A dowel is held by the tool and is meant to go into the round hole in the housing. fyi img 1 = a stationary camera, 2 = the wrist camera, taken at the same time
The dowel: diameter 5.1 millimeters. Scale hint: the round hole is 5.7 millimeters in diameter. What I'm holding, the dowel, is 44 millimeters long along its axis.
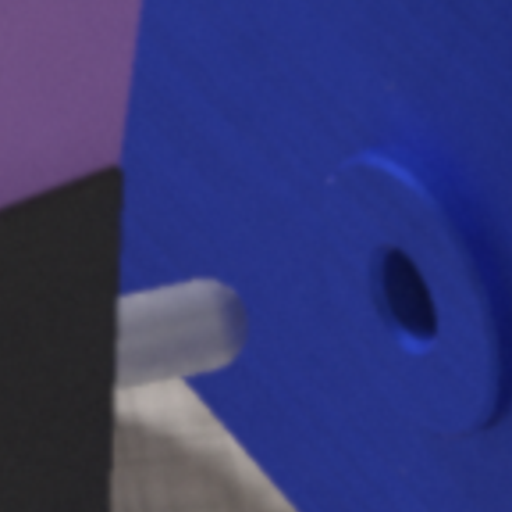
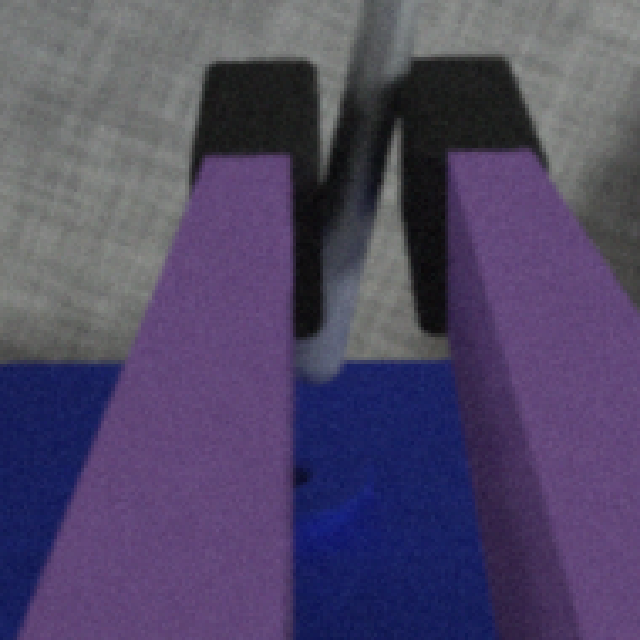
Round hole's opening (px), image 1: (402, 299)
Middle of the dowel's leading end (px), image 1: (244, 315)
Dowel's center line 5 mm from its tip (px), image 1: (164, 334)
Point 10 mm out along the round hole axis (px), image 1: (261, 359)
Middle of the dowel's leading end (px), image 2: (309, 381)
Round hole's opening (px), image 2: (276, 472)
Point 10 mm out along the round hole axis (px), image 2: (274, 370)
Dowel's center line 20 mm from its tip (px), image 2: (355, 170)
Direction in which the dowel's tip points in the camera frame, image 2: [-0.21, 0.94, 0.27]
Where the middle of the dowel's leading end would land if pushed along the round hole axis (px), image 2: (310, 473)
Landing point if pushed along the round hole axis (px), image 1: (372, 262)
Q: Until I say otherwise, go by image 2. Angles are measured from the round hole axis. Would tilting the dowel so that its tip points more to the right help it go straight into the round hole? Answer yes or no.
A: yes
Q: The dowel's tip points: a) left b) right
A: a
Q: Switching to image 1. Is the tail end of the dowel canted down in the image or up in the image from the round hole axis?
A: Up
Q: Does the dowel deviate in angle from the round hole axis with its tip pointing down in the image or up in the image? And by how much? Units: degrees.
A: 9° down
